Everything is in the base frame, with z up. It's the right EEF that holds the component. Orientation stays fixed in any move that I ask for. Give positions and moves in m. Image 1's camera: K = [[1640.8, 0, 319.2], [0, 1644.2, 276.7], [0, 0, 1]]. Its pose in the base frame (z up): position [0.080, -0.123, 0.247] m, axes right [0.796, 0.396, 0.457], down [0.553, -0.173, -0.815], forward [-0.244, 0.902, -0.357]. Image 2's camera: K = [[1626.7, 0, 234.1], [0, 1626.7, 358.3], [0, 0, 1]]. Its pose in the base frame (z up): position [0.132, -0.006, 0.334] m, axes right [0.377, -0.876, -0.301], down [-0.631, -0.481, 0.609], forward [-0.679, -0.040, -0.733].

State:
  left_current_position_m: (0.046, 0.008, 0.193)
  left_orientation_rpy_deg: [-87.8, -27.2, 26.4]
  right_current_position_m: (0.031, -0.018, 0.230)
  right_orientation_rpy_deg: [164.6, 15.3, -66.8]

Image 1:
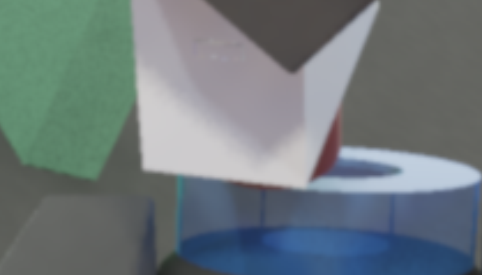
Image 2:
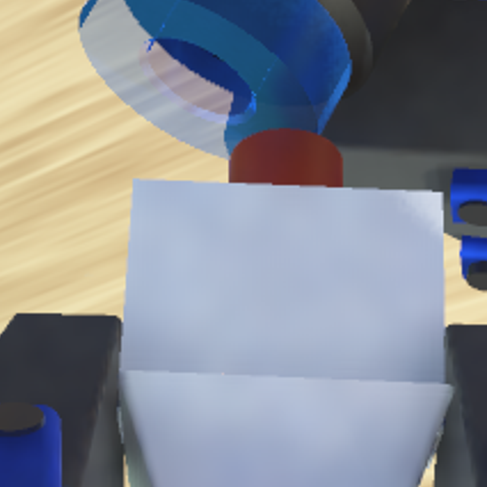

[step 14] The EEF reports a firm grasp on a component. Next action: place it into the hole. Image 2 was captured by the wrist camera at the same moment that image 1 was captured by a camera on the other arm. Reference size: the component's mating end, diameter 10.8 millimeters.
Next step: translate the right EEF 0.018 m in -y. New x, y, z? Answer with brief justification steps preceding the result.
Now at (0.031, -0.018, 0.230)
Move by (0.000, -0.018, 0.000)
x: 0.031 + 0.000 = 0.031
y: -0.018 - 0.018 = -0.036
z: 0.230 + 0.000 = 0.230
Final answer: (0.031, -0.036, 0.230)
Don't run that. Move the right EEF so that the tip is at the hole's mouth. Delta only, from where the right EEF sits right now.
(0.001, 0.011, -0.002)
